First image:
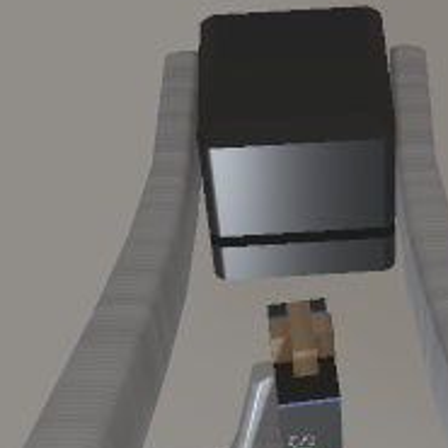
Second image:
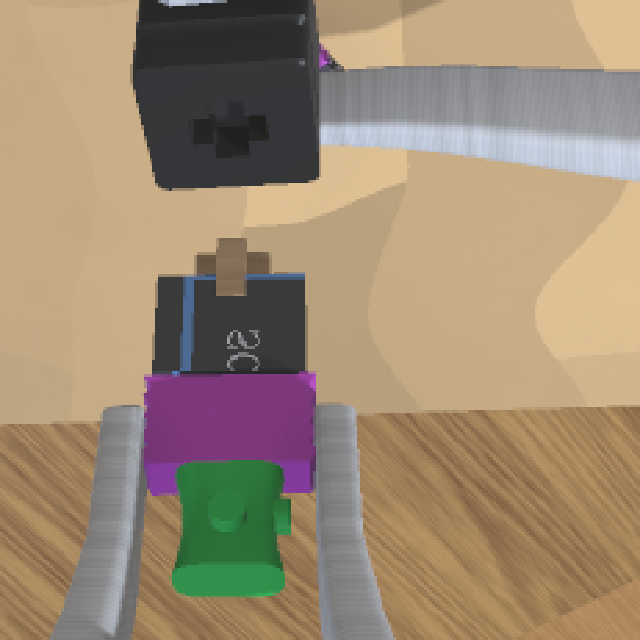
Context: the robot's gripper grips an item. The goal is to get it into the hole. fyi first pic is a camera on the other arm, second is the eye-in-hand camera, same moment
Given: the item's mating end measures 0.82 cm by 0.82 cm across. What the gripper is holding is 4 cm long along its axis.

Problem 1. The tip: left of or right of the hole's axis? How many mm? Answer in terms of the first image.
left, 1.1 mm
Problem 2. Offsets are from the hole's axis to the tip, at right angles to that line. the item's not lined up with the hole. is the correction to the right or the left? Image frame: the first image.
to the right
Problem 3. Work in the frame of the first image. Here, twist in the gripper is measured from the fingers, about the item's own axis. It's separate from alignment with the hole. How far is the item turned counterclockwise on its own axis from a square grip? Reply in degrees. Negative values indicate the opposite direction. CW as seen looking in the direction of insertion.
1
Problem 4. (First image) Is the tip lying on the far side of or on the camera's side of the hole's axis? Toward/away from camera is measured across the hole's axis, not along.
camera's side
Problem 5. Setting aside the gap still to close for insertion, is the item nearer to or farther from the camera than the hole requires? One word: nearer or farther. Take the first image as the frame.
nearer
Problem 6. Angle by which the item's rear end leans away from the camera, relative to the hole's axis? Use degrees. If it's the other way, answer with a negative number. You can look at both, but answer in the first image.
-1
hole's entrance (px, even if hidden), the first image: (301, 207)
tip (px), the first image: (300, 325)
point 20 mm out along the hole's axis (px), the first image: (308, 308)
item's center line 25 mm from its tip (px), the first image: (308, 433)
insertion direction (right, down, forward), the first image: [-0.04, -0.76, -0.65]
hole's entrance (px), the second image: (228, 130)
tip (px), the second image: (233, 261)
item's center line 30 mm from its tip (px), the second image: (229, 492)
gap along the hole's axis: 21.5 mm
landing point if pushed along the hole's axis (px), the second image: (238, 123)
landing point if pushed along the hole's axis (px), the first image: (293, 217)
